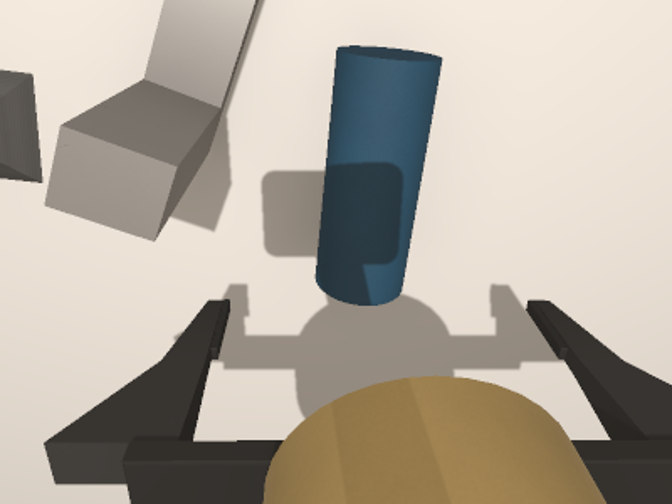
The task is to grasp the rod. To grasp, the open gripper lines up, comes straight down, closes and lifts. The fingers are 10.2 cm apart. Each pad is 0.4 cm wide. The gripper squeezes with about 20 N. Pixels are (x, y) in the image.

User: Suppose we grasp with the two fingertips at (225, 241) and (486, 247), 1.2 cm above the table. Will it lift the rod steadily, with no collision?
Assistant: Yes.
